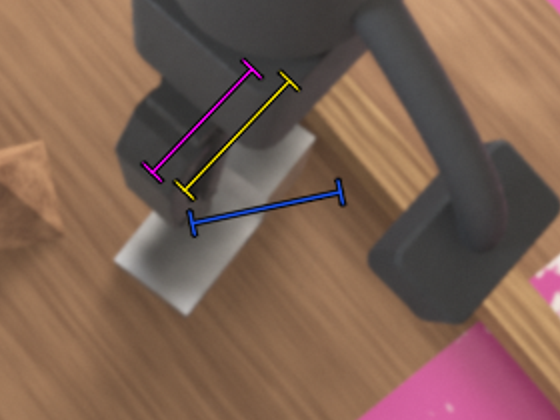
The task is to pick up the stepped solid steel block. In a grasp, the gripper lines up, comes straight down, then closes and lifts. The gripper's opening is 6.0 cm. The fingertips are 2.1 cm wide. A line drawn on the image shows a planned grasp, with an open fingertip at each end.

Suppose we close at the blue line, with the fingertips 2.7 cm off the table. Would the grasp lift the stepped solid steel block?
No
